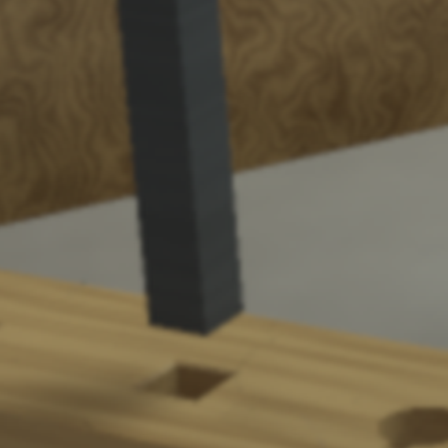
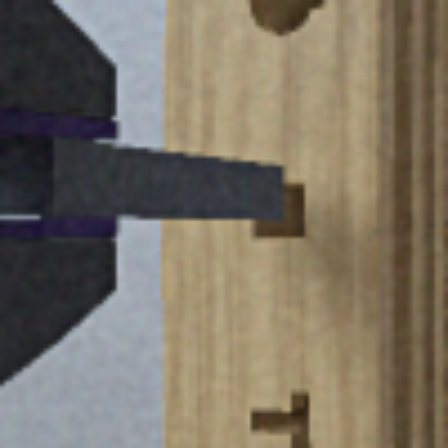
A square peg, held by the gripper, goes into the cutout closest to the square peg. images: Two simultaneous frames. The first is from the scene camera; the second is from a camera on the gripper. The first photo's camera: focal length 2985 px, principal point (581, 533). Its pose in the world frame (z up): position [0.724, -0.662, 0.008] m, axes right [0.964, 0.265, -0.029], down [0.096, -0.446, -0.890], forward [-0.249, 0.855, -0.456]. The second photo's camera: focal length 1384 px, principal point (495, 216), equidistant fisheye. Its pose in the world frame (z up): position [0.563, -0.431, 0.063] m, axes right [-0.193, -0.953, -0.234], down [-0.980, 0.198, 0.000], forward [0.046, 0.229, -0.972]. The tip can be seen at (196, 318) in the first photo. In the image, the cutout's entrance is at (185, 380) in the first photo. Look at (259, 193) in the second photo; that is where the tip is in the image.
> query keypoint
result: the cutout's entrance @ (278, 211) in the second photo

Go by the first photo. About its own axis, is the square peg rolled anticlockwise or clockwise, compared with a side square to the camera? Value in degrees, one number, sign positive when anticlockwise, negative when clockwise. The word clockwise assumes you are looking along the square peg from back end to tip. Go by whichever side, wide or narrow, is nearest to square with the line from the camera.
-35
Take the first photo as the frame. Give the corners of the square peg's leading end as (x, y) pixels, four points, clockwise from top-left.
(148, 325), (186, 300), (244, 311), (206, 337)
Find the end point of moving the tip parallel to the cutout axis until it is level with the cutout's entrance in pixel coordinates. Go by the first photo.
(202, 384)
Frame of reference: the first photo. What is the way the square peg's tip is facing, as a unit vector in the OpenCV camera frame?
[0.02, 0.88, 0.47]
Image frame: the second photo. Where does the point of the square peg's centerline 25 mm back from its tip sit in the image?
(189, 188)
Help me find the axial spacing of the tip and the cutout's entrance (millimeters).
8.9
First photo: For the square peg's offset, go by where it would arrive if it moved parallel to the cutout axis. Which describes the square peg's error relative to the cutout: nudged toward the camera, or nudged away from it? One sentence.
It's nudged toward the camera.
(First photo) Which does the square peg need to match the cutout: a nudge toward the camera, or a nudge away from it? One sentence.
It needs a nudge away from the camera.
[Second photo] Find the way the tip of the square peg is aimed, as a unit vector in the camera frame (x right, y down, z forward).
[0.22, 0.01, 0.97]
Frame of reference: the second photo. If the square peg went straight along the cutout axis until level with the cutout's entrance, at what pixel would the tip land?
(280, 194)
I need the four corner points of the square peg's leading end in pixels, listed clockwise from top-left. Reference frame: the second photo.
(234, 166), (284, 165), (284, 220), (234, 220)
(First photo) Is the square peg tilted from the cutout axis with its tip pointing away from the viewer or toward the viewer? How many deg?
1° away
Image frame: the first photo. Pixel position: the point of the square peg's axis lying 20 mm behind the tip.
(182, 165)
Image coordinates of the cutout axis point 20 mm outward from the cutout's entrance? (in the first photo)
(170, 230)
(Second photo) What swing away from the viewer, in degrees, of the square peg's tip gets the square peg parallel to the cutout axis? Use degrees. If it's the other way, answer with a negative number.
0
